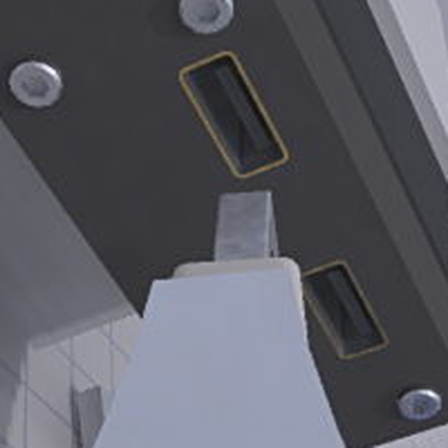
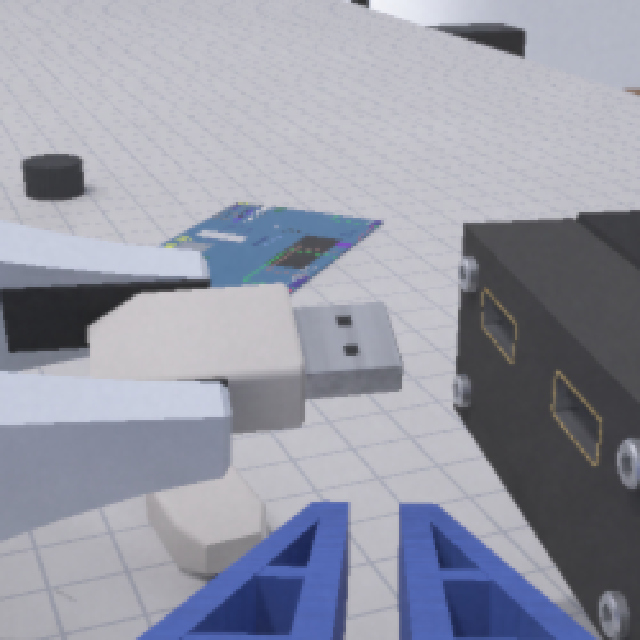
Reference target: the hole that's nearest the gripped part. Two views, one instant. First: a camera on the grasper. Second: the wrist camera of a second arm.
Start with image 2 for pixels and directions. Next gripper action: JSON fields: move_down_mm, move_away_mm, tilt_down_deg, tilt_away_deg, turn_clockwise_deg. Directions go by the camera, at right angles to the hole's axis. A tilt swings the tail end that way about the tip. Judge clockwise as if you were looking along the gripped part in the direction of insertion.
{"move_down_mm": -1.6, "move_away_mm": 3.8, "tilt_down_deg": -1, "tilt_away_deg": -2, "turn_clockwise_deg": -19}
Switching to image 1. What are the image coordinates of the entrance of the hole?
[234, 116]
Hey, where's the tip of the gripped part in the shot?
[252, 246]
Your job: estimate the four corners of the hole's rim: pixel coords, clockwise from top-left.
[180, 73], [229, 52], [286, 157], [239, 176]
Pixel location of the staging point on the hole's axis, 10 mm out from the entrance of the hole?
[233, 179]
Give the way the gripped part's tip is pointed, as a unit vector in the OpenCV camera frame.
[0.04, -0.73, 0.68]
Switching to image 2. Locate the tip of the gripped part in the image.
[392, 345]
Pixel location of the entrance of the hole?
[498, 324]
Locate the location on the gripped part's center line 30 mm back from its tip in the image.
[143, 367]
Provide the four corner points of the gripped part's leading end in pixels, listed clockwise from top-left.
[384, 299], [404, 364], [401, 392], [382, 327]
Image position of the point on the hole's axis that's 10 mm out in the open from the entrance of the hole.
[423, 329]
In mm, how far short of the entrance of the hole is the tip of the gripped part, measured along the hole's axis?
15 mm
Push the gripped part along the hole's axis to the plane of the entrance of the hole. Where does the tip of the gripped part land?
[508, 336]
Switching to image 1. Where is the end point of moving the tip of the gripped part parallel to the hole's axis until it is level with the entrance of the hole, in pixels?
[253, 150]
